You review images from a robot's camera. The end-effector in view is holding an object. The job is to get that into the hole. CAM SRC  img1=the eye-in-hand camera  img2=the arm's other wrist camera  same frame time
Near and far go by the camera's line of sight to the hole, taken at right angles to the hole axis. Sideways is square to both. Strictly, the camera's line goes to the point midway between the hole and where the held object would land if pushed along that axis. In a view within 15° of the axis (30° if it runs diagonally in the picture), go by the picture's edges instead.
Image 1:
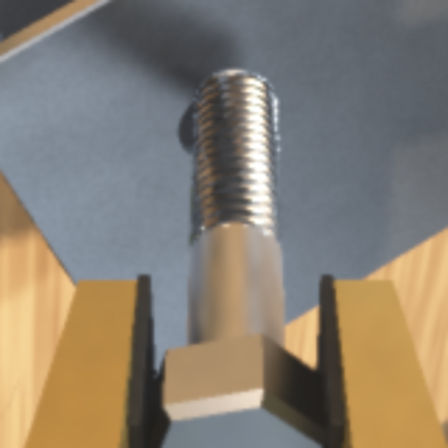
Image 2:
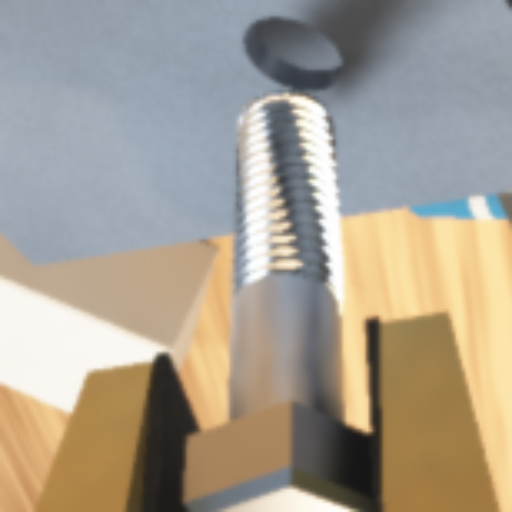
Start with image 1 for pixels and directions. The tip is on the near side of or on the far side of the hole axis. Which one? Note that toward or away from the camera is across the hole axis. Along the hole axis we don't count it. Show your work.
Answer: Image 1: tip at [235, 99], hole at [217, 124]
Image 2: tip at [286, 125], hole at [292, 54]
Let g be the gap along the axis, d the offset away from image 1's camera, and s the offset to the right in image 1
s ≈ 3.5 mm
In image 1 it looks -1.2 mm out along the axis: 0.63 g + 0.77 d - 0.01 s = -1.2
In image 2 it looks 6.7 mm out along the axis: 0.78 g - 0.32 d + 0.54 s = 6.7
Solving: g = 4.2 mm, d = -4.9 mm
Answer: near side
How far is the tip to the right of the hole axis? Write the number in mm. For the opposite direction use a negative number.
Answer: +3.5
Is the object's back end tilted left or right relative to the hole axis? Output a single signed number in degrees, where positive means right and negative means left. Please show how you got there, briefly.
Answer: Tip at [235, 99]
30 mm back along its center line: [235, 288]
If it were straight, that would be at [345, 250]
The difference has a component of 111.8 px left
At about 9.87 px/mm, that's 111.8 / 9.87 = 11.3 mm
Its back end leans asin(11.3 / 30) = 22° that way, so its tip points right
Answer: -22
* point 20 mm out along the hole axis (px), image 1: [282, 217]
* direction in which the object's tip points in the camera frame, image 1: [0.01, -0.60, 0.80]
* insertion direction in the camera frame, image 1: [-0.37, -0.47, 0.81]
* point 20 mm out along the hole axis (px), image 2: [219, 209]
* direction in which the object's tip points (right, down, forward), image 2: [0.01, -0.60, 0.80]
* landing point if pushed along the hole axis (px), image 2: [299, 95]
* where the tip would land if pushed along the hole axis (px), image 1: [222, 82]
